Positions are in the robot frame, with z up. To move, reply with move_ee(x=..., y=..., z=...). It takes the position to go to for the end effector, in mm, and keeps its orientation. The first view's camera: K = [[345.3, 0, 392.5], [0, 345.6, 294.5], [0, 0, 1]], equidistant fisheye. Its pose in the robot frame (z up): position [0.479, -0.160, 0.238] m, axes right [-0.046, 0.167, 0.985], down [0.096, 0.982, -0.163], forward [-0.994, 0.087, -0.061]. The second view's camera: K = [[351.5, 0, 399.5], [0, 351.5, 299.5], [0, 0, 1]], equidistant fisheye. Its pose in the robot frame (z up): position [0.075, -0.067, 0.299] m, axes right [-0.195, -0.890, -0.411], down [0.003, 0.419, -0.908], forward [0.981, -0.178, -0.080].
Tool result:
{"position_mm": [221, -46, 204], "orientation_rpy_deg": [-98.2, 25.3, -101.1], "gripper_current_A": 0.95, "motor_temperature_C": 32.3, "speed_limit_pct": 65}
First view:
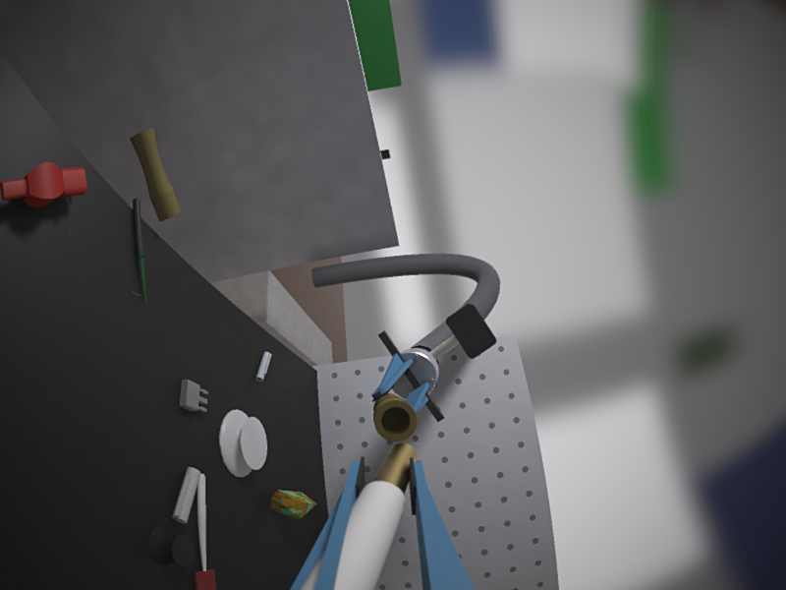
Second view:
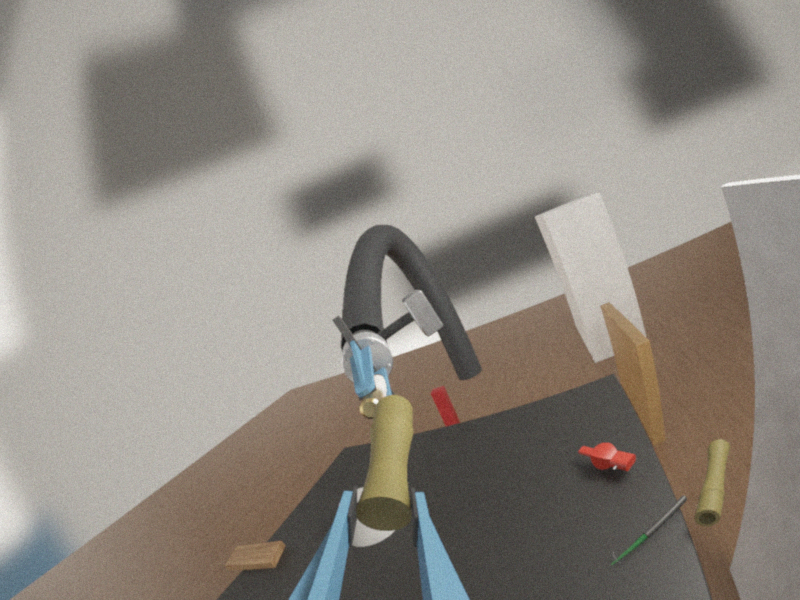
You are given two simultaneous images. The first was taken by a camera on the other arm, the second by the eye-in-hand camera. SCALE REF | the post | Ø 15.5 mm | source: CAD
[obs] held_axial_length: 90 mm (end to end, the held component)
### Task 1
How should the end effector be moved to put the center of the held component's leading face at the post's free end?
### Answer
move_ee(x=236, y=-32, z=207)

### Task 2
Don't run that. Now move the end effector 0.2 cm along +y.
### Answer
move_ee(x=221, y=-44, z=204)
